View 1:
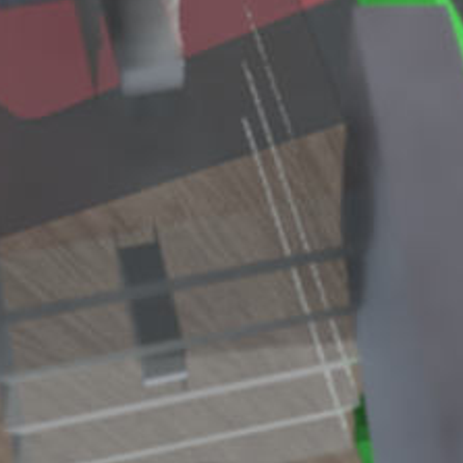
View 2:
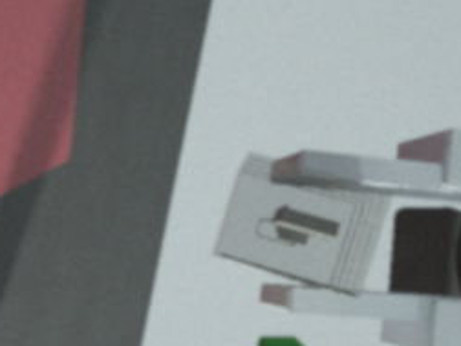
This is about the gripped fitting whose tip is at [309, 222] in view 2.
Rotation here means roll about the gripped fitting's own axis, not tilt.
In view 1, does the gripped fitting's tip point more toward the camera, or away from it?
away
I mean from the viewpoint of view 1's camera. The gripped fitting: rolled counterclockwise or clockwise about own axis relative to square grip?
counterclockwise
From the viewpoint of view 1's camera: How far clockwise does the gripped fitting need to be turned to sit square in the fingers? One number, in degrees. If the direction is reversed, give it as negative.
12
